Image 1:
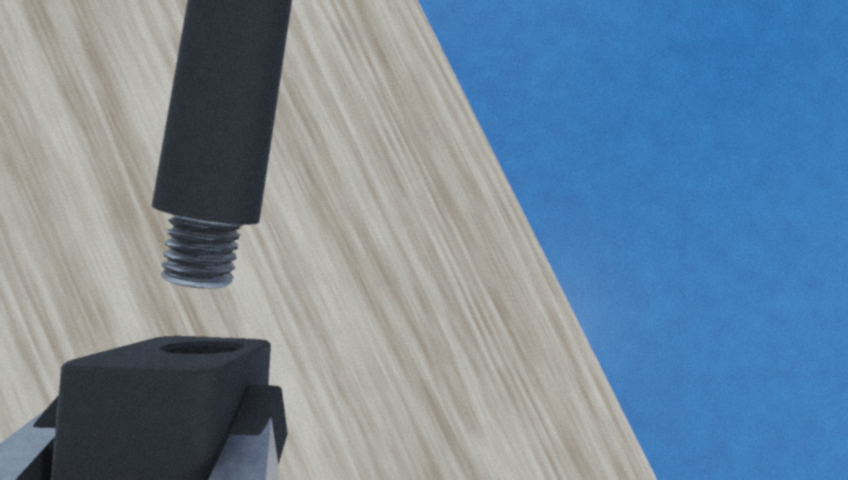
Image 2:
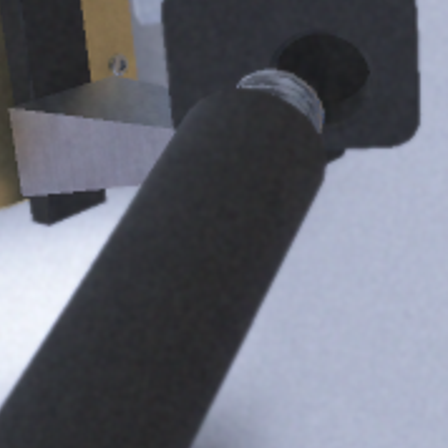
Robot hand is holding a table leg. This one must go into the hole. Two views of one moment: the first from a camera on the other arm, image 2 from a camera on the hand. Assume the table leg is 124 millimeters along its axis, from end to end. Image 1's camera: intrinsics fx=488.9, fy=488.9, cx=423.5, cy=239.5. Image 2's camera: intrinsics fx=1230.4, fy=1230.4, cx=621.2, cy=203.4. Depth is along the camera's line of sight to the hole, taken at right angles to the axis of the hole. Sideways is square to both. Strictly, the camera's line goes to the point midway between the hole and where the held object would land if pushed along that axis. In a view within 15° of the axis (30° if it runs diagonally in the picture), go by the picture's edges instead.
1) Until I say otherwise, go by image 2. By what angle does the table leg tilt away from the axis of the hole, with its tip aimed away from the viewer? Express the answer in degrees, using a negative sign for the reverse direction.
-12

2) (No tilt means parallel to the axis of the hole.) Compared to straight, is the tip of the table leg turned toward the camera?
Yes

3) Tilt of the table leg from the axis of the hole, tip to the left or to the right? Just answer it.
right

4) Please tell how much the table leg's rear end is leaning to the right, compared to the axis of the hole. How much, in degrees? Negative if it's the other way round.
-7

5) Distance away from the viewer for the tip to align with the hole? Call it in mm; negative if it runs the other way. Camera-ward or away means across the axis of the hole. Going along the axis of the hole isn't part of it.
-2

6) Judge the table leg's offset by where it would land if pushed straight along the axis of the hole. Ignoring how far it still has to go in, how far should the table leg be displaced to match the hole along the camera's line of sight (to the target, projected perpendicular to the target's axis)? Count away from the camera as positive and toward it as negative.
-2 mm
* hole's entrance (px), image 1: (203, 347)
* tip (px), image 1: (197, 279)
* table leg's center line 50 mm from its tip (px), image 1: (231, 63)
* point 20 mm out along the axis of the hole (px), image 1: (208, 265)
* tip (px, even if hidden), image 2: (277, 110)
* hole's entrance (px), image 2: (322, 81)
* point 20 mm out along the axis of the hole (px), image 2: (316, 113)
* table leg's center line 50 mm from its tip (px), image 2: (183, 277)
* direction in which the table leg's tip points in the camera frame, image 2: [0.01, -0.51, 0.86]
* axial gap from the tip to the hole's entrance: 17 mm
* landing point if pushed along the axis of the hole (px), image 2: (285, 83)
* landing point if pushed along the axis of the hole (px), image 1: (192, 351)
